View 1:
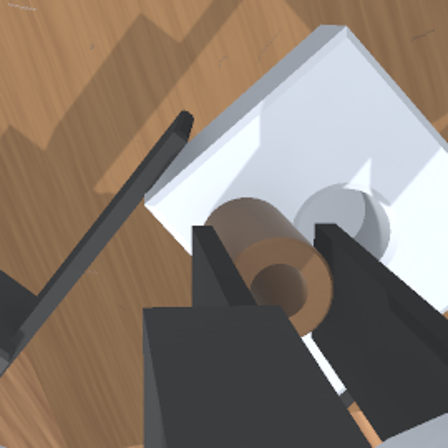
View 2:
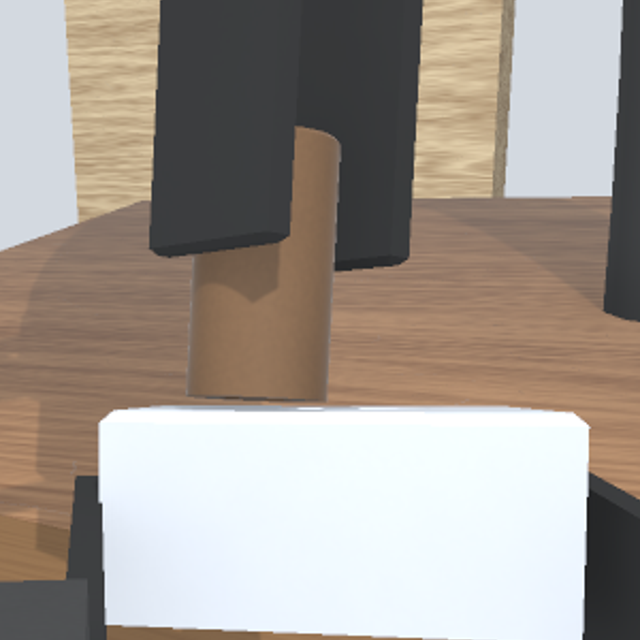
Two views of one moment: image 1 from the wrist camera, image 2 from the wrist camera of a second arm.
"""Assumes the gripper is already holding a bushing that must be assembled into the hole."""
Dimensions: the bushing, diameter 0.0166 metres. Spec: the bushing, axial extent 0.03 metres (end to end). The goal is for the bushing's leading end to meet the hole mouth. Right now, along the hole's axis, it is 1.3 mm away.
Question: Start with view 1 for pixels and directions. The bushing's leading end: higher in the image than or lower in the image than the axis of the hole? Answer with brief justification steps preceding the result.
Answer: Tip at (245, 242), hole at (345, 235)
Gap along the axis ≈ 1.3 mm
Pushed straight in, it lands at (244, 240)
Its miss has a component of 6.4 px toward the bottom of the picture
Scale that way ≈ 5.35 px/mm
Offset = 6.4 / 5.35 = 1.2 mm
=> lower
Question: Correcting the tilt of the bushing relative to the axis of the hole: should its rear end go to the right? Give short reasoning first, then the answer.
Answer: Tip at (245, 242)
30 mm back along its center line: (278, 291)
If it were straight, that would be at (267, 291)
The difference has a component of 11.2 px to the right
At about 6.8 px/mm, that's 11.2 / 6.8 = 1.6 mm
Its rear end leans asin(1.6 / 30) = 3° that way, so its tip points to the left
=> no
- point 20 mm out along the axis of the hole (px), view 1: (372, 265)
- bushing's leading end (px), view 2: (255, 399)
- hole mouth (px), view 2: (351, 408)
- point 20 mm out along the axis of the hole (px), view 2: (354, 251)
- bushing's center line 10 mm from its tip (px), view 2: (260, 314)
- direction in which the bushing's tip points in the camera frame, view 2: [-0.05, 1.00, 0.04]
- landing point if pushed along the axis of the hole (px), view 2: (255, 410)
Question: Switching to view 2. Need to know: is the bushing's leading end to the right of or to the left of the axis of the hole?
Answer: left
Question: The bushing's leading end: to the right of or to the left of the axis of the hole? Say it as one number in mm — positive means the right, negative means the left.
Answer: -11.6
